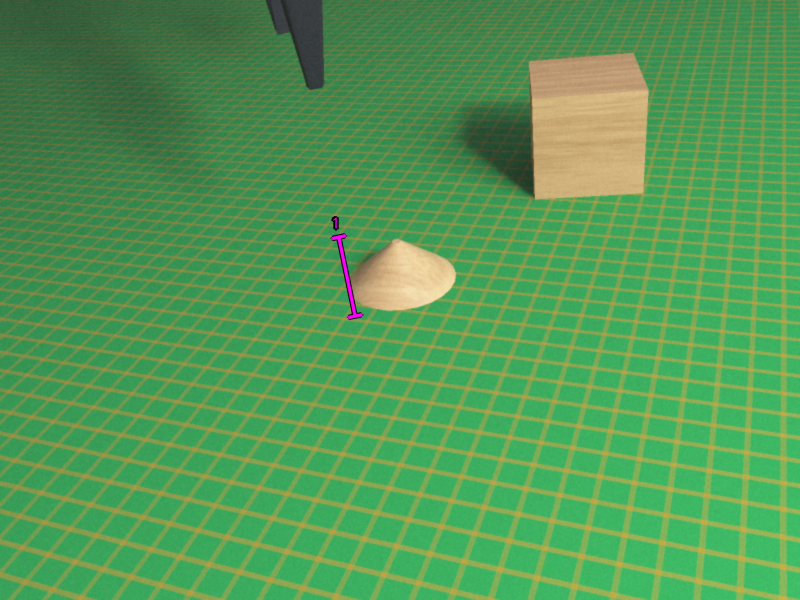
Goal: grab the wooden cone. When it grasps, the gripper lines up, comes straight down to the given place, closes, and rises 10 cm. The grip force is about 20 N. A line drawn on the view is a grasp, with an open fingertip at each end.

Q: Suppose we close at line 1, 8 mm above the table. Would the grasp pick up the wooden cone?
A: No.
